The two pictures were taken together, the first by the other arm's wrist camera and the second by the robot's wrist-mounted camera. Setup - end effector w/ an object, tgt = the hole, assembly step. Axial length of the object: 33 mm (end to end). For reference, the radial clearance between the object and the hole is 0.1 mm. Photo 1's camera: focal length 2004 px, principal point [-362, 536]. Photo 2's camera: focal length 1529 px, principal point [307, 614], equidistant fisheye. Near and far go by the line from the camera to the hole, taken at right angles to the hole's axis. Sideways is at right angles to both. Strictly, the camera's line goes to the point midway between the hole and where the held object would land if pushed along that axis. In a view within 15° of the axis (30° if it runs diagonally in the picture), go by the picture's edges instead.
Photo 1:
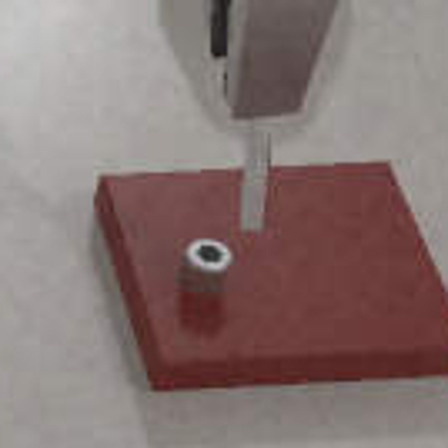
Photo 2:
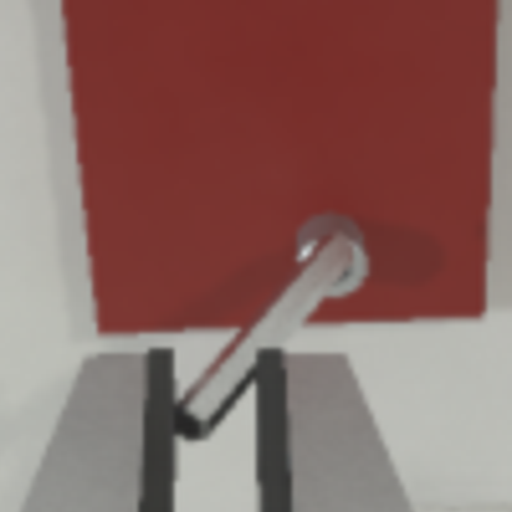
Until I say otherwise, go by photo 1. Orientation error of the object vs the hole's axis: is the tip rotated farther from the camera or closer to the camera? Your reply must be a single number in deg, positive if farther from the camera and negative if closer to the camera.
-24

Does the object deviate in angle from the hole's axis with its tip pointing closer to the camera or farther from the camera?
closer

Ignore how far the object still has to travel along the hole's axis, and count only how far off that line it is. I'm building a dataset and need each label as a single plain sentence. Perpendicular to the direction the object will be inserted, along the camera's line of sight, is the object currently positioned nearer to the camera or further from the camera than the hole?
It is positioned further from the camera.

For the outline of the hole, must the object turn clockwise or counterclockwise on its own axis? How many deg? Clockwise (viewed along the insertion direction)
Unclear from this view: somewhere between 19° clockwise and 15° counterclockwise. A closer look or another angle would help.
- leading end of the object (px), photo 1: [252, 229]
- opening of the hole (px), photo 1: [209, 254]
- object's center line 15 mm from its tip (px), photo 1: [259, 135]
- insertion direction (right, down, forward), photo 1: [0.00, 0.61, 0.79]
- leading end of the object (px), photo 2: [339, 247]
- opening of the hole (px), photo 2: [332, 268]
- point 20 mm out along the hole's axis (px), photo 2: [346, 369]
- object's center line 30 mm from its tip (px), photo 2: [204, 406]
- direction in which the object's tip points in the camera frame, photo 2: [0.41, -0.64, 0.66]
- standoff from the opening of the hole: 5.5 mm
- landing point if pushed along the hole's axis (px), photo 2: [335, 222]
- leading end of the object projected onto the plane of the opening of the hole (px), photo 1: [244, 253]
